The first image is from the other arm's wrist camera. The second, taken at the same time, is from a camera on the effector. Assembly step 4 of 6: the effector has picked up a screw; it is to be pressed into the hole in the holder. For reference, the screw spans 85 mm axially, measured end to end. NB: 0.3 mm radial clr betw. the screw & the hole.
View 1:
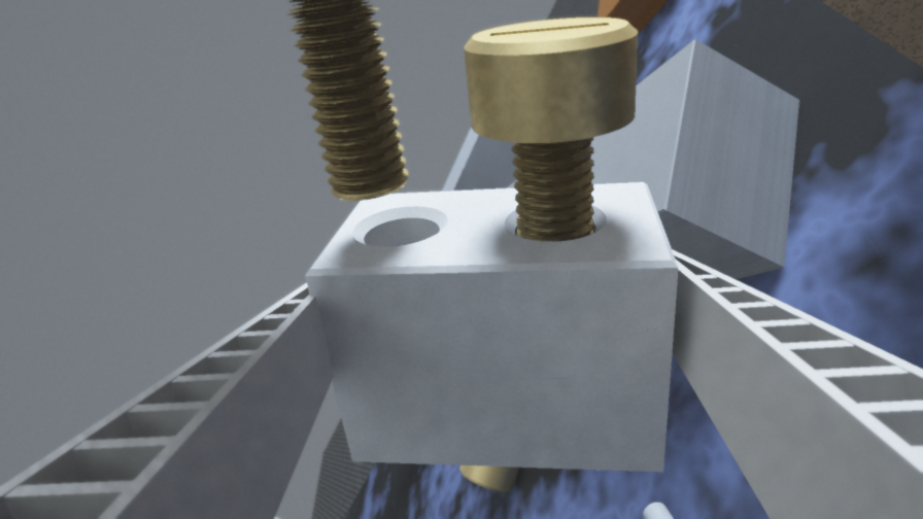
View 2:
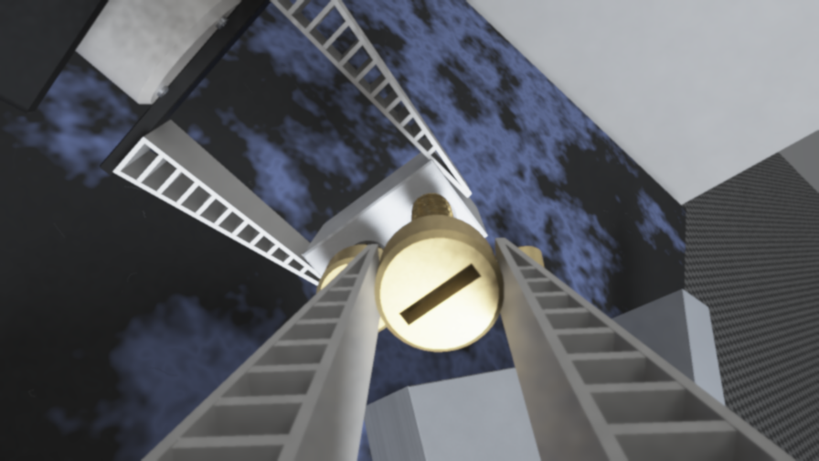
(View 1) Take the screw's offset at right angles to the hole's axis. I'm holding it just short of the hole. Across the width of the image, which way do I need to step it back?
To the right.
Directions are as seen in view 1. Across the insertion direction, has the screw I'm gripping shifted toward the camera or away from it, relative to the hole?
It has shifted toward the camera.
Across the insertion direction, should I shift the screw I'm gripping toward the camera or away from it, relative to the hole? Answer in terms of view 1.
I should shift it away from the camera.
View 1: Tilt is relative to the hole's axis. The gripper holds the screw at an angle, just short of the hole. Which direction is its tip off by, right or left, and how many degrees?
Right, 2 degrees
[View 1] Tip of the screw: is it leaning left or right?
Right.
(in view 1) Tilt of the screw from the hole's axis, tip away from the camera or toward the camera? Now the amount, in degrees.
0°
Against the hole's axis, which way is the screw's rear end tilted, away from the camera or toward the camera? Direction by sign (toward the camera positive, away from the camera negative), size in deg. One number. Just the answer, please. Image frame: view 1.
0
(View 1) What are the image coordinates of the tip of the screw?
(370, 186)
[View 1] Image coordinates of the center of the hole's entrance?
(400, 225)
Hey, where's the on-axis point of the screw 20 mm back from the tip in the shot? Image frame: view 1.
(348, 85)
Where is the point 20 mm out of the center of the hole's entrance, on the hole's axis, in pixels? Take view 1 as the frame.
(385, 133)
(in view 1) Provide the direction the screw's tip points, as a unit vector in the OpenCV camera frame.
[0.13, 0.88, 0.46]
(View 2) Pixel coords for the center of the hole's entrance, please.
(431, 219)
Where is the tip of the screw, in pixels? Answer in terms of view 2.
(431, 212)
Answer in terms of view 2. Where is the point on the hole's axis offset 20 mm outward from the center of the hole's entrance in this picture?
(432, 233)
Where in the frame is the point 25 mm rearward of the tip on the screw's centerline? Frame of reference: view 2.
(433, 228)
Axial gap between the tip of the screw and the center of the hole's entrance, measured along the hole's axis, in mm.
11 mm
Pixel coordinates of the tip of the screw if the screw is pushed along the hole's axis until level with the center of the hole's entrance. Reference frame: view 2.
(431, 205)
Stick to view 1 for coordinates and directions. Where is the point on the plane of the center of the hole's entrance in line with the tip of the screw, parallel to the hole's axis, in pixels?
(379, 235)
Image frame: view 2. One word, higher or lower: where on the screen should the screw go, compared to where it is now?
lower
